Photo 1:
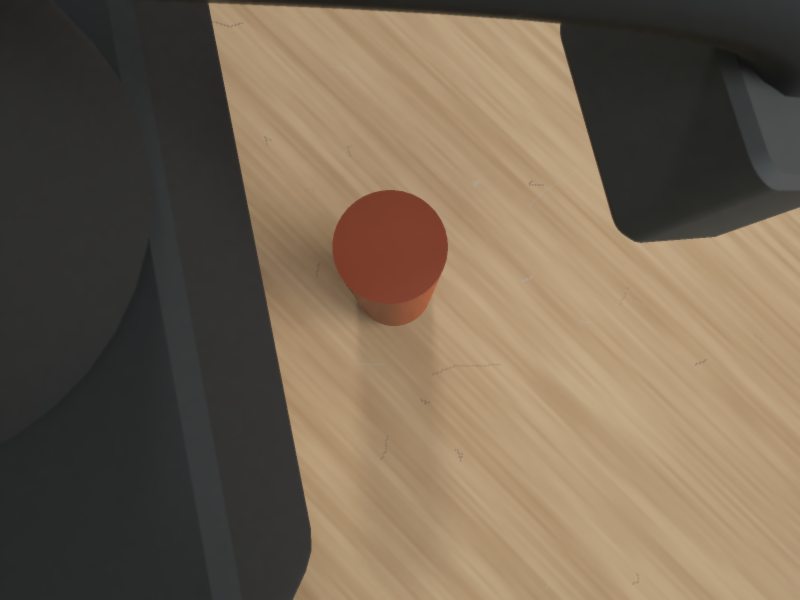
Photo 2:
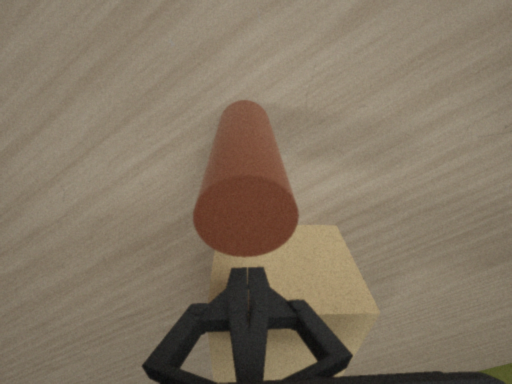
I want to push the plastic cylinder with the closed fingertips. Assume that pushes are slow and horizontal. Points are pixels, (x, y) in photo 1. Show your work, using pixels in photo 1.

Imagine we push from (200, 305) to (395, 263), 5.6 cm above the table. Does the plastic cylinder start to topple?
Center of mass: (392, 272)
The push is 5.6 cm up, and the edge of the base is 1.4 cm past the center of mass.
Tipping takes table friction over about 0.2, and most tables have more.
Answer: Yes
